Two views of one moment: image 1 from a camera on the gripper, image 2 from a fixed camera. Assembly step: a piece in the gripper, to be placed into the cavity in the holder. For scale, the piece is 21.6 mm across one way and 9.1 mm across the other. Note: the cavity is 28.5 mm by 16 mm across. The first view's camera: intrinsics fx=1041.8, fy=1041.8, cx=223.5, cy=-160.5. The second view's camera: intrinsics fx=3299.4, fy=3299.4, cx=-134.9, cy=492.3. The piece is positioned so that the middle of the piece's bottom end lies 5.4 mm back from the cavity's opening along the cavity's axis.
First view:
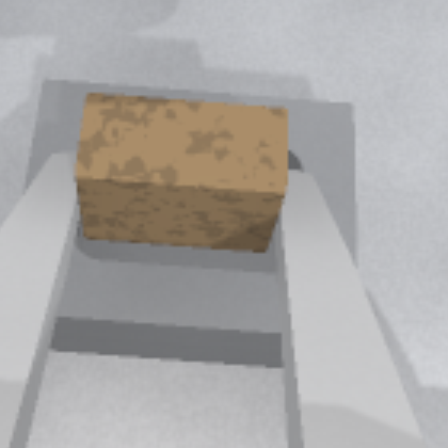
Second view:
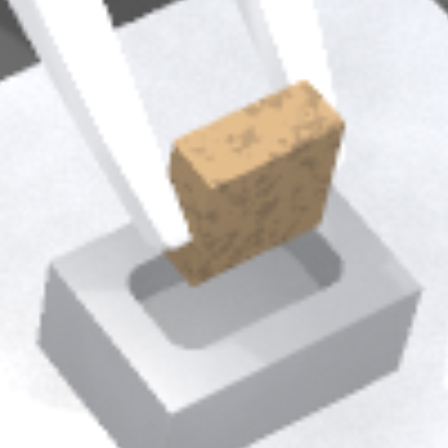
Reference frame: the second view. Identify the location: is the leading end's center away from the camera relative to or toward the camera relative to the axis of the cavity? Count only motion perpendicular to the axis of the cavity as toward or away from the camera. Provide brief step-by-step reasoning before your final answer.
The second view: leading end at (238, 232), cavity at (235, 274)
The first view: leading end at (178, 206), cavity at (190, 200)
Let g be the gap along the axis, d the offset away from the second view's camera, and s the offset to the right in the second view
s ≈ -0.9 mm
In the second view it looks 5.6 mm out along the axis: 0.62 g + 0.78 d = 5.6
In the first view it looks -0.9 mm out along the axis: 0.32 g - 0.69 d + 0.65 s = -0.9
Solving: g = 5.3 mm, d = 2.9 mm
=> Away
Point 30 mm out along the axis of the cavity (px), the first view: (201, 103)
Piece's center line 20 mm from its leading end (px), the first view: (183, 144)
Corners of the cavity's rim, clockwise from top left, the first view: (85, 130), (304, 147), (302, 275), (67, 257)
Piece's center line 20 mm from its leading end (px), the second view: (258, 137)
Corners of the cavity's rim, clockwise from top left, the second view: (116, 275), (286, 194), (354, 273), (183, 358)
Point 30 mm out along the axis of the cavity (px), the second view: (267, 132)
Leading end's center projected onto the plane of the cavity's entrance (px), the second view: (232, 257)
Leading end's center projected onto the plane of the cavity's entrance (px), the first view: (177, 221)
